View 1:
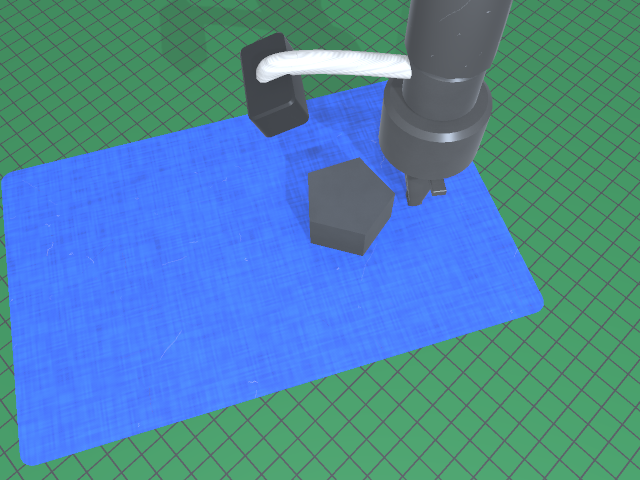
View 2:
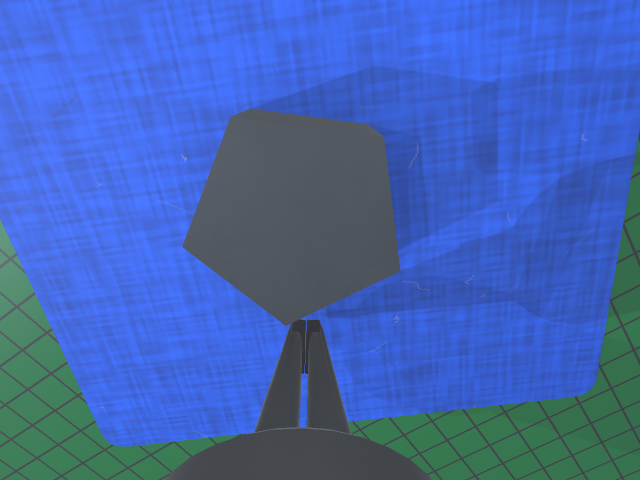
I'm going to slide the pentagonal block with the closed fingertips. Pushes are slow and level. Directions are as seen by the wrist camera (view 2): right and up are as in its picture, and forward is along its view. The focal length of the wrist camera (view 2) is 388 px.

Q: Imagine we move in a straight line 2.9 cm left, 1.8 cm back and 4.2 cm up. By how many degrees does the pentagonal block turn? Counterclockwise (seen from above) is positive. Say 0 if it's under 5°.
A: -38
